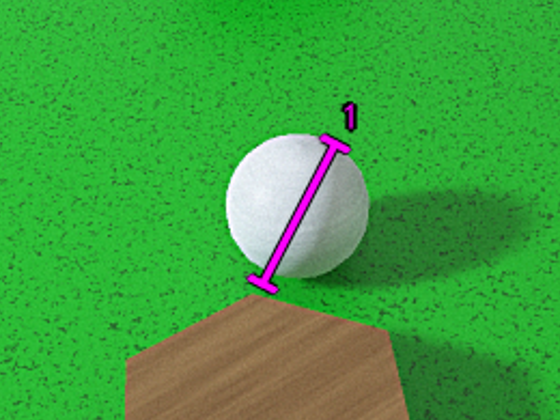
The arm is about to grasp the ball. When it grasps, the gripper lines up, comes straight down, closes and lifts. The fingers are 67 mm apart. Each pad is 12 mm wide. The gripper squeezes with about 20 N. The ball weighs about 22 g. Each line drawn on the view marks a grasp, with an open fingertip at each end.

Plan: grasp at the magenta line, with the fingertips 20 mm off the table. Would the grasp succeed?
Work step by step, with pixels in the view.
Open fingertips: (262, 284) and (335, 143)
Way in: clear.
The fingers overlap it by 21 mm from their tips.
Width at the pads: 41 mm
Once gripped, the pads press on it head-on.
Weight: about 22 g
Center of mass: (297, 206), 2 mm horizontally from the middle of where it's gripped
The pads can hold that.
Answer: Yes.
